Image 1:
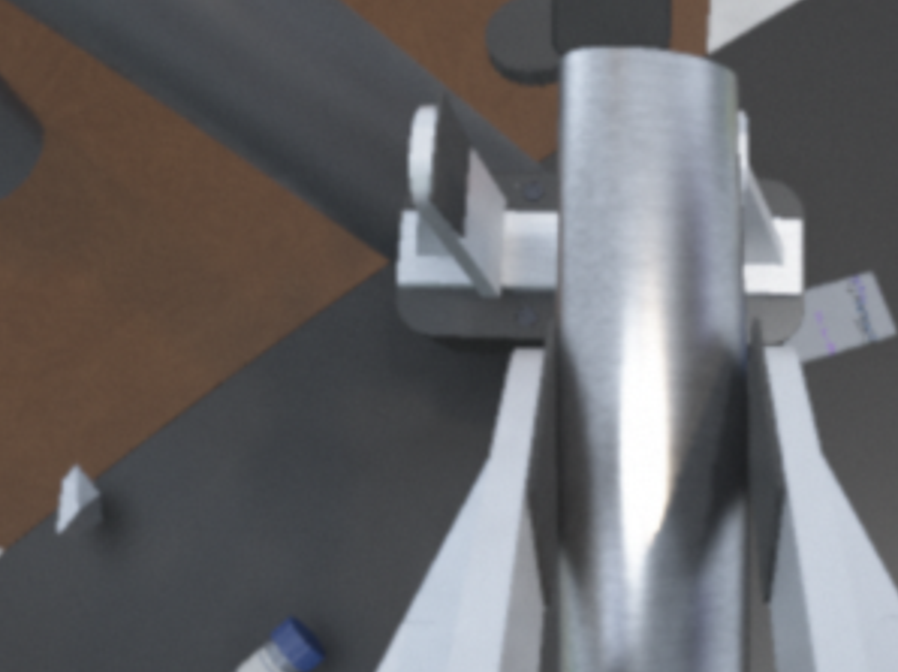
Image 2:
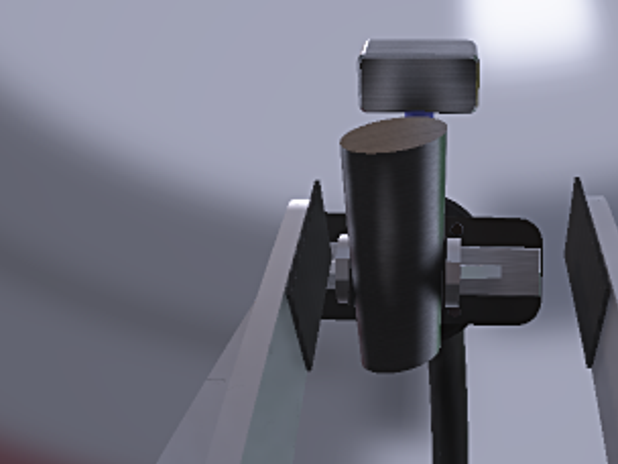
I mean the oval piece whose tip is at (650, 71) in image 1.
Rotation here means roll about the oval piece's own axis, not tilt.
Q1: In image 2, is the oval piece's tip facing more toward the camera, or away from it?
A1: toward

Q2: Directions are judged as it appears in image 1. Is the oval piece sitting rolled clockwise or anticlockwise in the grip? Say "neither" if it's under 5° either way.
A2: clockwise

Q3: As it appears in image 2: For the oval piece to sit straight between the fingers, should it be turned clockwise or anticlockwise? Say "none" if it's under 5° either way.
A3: clockwise

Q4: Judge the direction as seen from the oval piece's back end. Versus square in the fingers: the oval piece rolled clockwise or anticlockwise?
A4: clockwise
